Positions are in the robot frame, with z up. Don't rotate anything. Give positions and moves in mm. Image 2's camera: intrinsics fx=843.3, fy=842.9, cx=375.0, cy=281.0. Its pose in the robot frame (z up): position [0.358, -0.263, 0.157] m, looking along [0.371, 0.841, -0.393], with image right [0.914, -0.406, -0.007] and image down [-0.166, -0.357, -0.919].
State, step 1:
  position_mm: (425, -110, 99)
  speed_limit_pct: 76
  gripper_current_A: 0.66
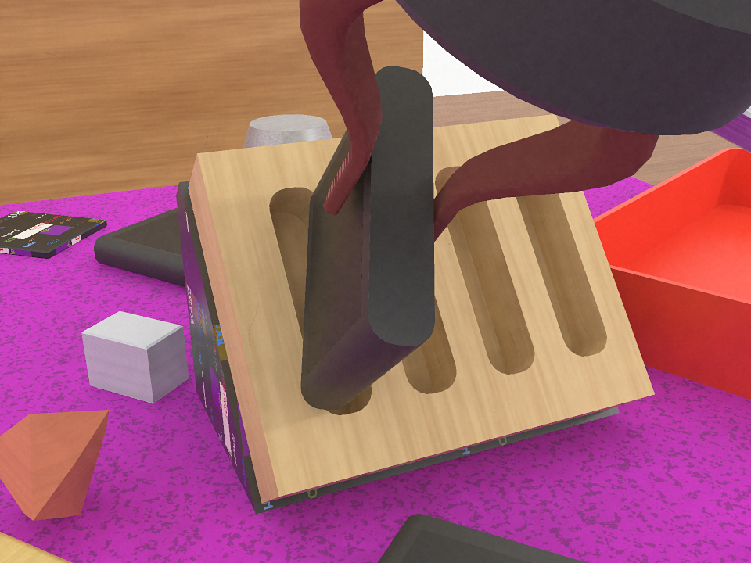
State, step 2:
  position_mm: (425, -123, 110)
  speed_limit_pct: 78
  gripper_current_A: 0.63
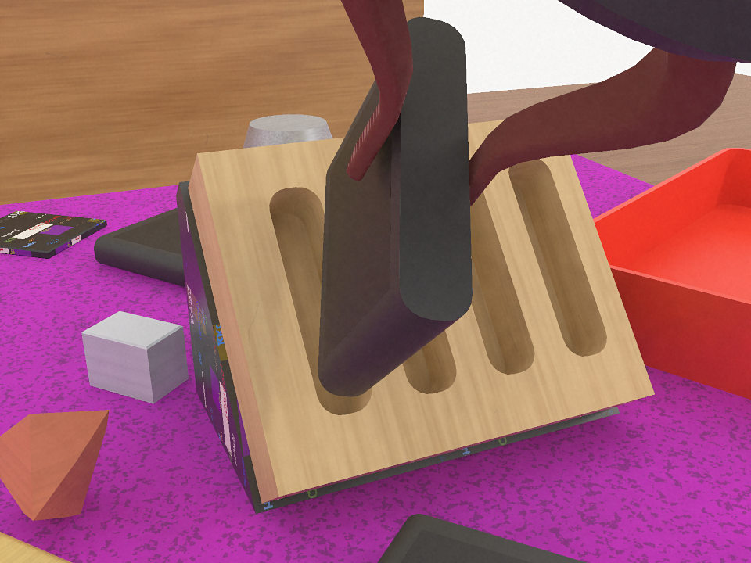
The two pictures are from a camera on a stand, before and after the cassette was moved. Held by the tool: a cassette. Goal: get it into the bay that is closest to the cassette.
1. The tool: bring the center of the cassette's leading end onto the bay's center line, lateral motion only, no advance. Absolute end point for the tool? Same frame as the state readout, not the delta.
(422, -123, 110)
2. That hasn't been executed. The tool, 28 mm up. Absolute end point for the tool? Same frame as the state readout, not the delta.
(425, -123, 138)
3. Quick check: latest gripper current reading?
0.63 A
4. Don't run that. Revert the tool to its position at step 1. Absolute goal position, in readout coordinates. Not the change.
(425, -110, 99)
